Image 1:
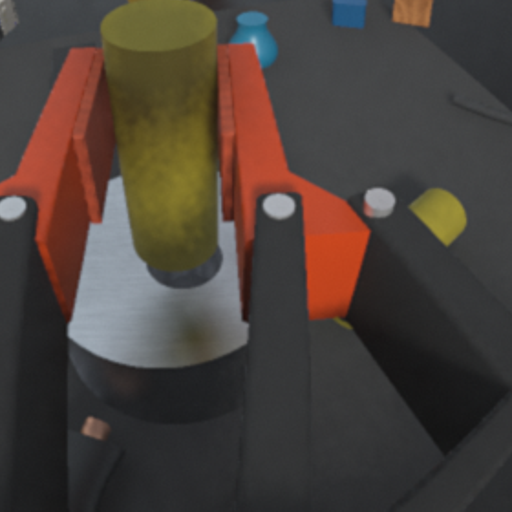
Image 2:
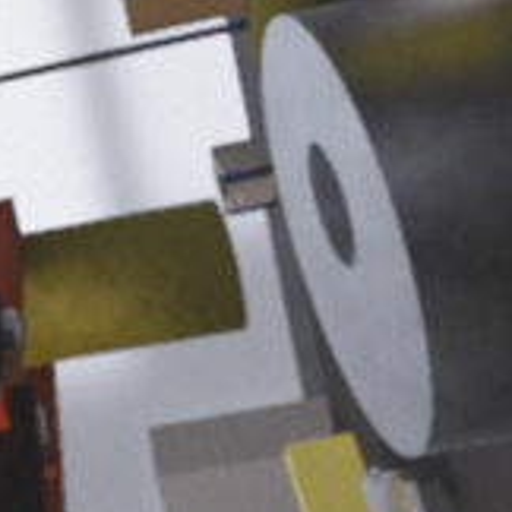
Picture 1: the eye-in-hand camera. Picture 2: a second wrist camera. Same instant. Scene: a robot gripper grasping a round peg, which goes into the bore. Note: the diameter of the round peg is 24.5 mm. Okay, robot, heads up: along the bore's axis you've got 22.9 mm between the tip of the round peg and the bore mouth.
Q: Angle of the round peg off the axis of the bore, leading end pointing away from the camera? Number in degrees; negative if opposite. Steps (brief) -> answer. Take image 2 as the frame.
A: If it were straight, the round peg would be seen about 84° from end-on
It's seen about 83° from end-on
Its back end leans 84 - 83 = 1° toward the camera, so its leading end points away from the camera
=> 1
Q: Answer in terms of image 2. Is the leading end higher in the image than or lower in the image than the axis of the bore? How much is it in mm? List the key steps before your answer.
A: Leading end at (228, 262), bore at (329, 203)
Gap along the axis ≈ 22.9 mm
Pushed straight in, it lands at (351, 238)
Its miss has a component of 37.9 px down in the image
Scale that way ≈ 5.46 px/mm
Offset = 37.9 / 5.46 = 6.9 mm
=> lower, 6.9 mm
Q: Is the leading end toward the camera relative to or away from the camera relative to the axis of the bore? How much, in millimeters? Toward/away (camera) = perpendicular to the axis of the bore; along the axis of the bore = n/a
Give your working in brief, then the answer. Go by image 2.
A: Image 2: leading end at (228, 262), bore at (329, 203)
Image 1: leading end at (175, 237), bore at (184, 258)
Let g be the gap along the axis, d the offset away from image 2's camera, and s the offset downward in image 2
s ≈ 6.9 mm
In image 2 it looks 20.3 mm out along the axis: 0.97 g + 0.23 d = 20.3
In image 1 it looks 6.1 mm out along the axis: 0.63 g + 0.66 d - 0.4 s = 6.1
Solving: g = 22.9 mm, d = -8.5 mm
=> toward, 8.5 mm
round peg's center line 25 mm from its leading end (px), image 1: (170, 173)
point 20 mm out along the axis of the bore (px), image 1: (179, 217)
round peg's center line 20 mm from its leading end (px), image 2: (123, 280)
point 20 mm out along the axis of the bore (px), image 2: (229, 224)
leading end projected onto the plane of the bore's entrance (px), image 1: (182, 284)
